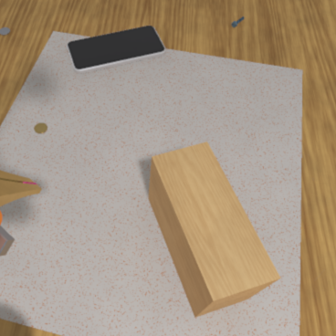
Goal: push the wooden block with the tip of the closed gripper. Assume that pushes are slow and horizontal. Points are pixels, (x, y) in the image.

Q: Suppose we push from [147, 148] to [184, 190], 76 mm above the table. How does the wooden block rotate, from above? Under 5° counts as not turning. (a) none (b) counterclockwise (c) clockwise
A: a
